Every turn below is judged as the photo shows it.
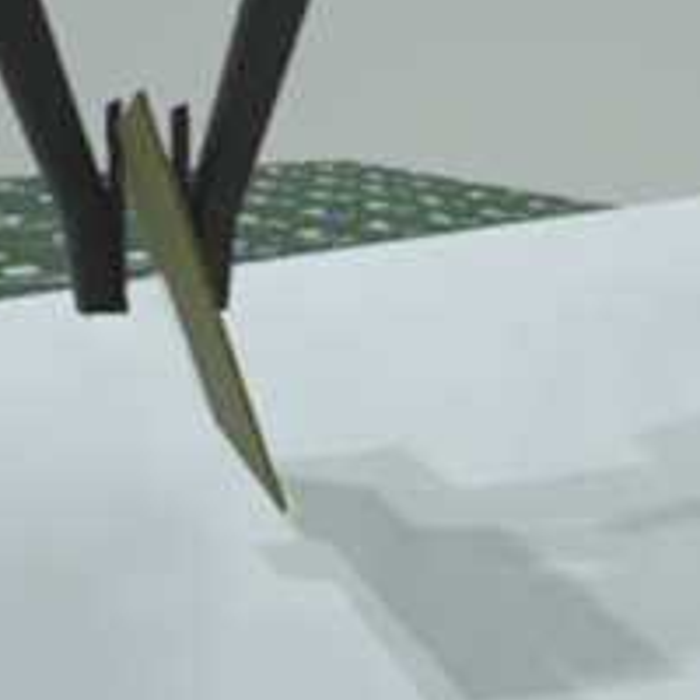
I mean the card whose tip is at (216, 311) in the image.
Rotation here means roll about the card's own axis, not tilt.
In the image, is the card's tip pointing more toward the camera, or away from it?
Toward
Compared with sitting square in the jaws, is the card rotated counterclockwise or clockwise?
Counterclockwise
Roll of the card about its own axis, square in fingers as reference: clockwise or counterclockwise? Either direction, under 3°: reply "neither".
Counterclockwise
